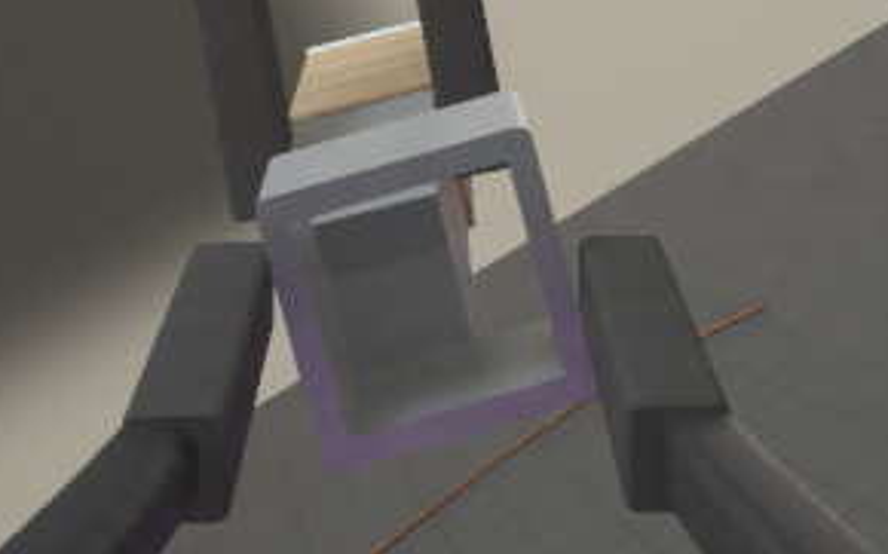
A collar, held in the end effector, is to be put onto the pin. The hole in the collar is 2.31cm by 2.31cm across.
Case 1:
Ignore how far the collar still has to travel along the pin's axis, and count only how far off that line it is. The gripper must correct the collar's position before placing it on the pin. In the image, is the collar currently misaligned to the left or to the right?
To the right
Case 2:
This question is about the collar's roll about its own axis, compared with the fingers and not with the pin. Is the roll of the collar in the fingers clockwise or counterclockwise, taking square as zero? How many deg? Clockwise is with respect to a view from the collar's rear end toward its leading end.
counterclockwise, 15°
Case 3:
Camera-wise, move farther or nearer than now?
Farther
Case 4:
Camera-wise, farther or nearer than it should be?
Nearer
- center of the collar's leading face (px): (426, 247)
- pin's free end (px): (371, 300)
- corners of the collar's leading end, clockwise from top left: (265, 158), (518, 85), (586, 335), (334, 409)
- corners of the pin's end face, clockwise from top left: (264, 237), (436, 193), (478, 363), (306, 408)
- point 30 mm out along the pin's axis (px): (359, 448)
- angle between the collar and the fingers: 1°
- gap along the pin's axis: 1.0 mm
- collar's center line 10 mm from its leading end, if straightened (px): (426, 286)
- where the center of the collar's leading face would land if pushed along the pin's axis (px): (426, 243)
